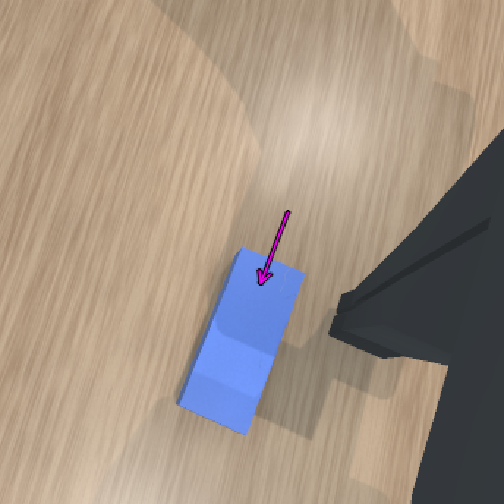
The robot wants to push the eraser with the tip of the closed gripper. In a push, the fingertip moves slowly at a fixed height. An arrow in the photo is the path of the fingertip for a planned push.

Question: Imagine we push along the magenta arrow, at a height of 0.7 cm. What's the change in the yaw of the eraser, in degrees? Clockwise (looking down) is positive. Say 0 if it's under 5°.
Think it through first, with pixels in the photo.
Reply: The push goes from [287, 212] to [260, 283].
In the photo, it goes mostly down.
The center of mass is at [240, 338].
The push's line passes through the center of mass.
Pushing down, through the center of mass, slides it with almost no turn.
Answer: 0
